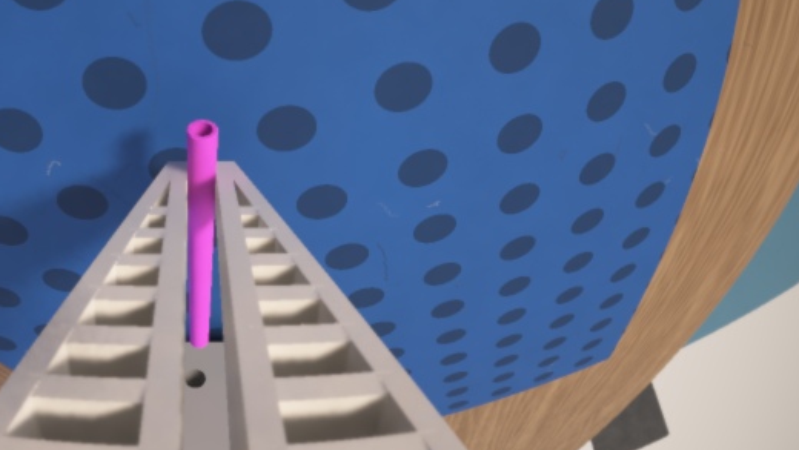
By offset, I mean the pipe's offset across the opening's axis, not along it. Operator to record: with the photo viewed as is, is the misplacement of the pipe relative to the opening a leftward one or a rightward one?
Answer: Rightward
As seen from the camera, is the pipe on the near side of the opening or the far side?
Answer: far
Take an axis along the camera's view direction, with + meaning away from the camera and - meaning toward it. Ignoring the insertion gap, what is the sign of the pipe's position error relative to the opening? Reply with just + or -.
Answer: +
